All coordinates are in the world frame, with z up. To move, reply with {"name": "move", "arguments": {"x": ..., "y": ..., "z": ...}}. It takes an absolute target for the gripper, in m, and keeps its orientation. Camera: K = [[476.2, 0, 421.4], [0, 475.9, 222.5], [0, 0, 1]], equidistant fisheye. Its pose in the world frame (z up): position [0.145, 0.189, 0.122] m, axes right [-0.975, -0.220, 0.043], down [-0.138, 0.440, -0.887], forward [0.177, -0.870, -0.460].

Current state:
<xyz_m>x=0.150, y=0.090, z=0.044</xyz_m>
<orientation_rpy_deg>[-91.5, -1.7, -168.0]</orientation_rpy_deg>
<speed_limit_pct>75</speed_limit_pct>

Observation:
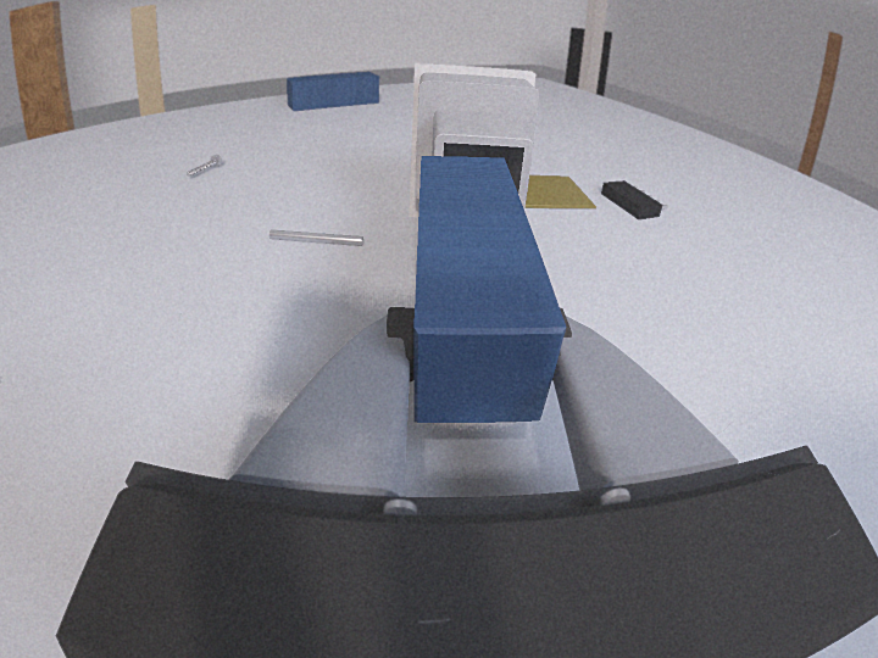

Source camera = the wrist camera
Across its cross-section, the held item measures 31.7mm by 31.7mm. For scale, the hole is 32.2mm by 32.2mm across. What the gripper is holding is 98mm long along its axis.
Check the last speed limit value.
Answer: 75%
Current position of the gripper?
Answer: x=0.150, y=0.090, z=0.044
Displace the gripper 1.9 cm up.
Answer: {"name": "move", "arguments": {"x": 0.150, "y": 0.090, "z": 0.063}}
